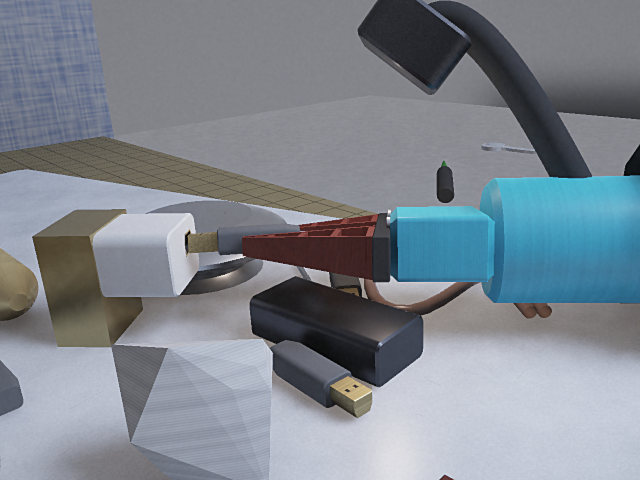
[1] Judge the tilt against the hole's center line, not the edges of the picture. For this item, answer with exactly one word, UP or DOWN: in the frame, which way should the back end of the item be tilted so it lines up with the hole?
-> DOWN

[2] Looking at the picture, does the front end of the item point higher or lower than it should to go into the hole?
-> lower

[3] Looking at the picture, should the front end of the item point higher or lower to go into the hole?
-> higher

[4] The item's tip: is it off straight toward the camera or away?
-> Toward, by 11°.

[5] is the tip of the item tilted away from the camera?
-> no

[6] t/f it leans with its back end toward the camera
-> false
